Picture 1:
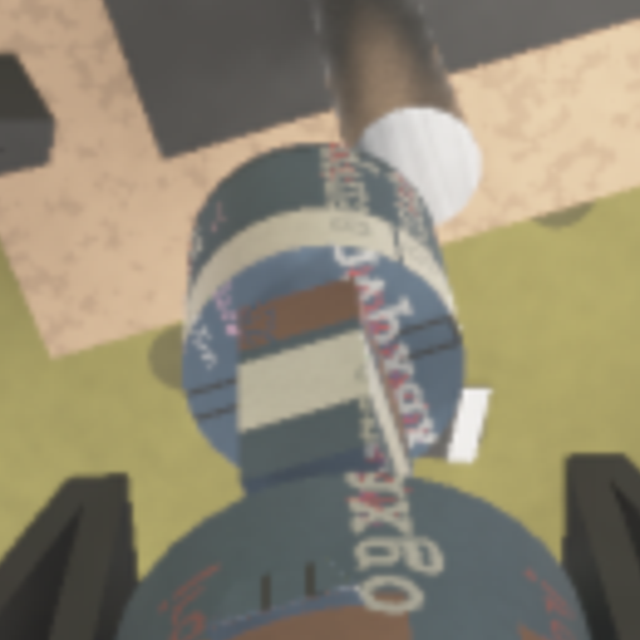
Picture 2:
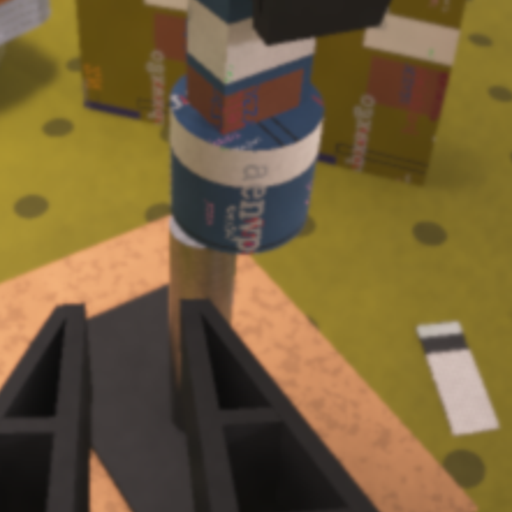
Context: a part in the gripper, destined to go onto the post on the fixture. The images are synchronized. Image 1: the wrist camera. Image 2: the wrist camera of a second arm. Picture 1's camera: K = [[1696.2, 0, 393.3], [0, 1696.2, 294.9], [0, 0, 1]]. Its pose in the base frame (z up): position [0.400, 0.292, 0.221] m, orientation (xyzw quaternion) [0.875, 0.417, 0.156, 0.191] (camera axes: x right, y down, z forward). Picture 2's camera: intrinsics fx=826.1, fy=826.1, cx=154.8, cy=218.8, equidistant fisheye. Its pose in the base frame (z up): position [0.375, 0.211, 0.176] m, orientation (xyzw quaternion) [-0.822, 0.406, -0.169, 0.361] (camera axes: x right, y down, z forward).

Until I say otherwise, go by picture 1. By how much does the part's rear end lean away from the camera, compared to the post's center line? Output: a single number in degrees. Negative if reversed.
-1

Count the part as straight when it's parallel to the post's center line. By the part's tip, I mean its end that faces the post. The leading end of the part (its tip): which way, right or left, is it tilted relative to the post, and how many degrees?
Right, 2°

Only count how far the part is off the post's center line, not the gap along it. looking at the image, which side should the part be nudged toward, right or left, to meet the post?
right
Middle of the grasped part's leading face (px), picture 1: [313, 256]
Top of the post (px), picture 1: [415, 169]
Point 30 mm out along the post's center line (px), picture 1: [464, 326]
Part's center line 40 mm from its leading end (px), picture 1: [339, 530]
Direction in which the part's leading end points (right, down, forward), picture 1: [-0.08, -0.46, 0.88]
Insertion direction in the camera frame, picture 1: [-0.11, -0.46, 0.88]
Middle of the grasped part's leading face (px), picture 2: [239, 205]
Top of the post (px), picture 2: [204, 222]
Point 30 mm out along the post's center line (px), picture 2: [209, 75]
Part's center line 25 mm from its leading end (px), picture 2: [249, 70]
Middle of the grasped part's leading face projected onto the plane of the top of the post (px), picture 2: [234, 261]
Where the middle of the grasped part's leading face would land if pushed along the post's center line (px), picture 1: [303, 195]

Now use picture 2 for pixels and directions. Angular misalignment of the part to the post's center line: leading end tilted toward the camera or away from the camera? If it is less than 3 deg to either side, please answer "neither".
neither

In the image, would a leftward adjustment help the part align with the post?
Yes

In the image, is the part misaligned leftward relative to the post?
No
